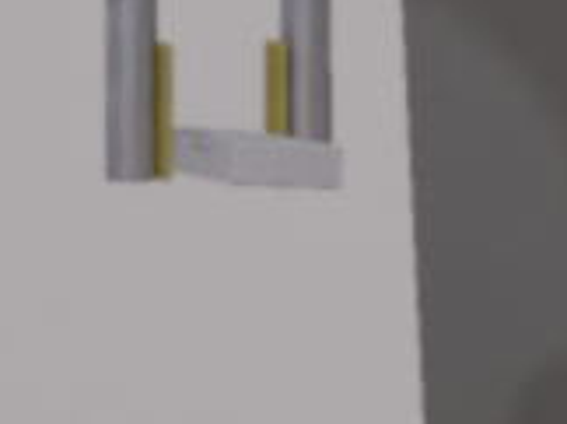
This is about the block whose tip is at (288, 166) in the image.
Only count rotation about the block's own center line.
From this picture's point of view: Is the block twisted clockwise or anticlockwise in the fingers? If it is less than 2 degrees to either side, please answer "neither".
Clockwise
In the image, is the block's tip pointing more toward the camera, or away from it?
Toward
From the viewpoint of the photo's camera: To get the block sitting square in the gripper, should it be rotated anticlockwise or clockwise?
Anticlockwise
